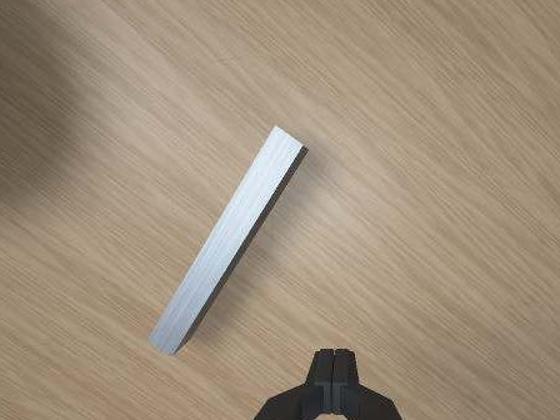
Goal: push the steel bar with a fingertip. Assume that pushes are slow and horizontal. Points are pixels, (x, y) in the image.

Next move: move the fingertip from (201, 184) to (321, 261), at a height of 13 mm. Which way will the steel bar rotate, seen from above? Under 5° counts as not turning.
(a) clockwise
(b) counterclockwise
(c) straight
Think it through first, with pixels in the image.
In the image, it goes mostly right.
The center of mass is at (227, 246).
The push's line passes above the center of mass.
Pushing right, above the center of mass, turns it clockwise.
Answer: a
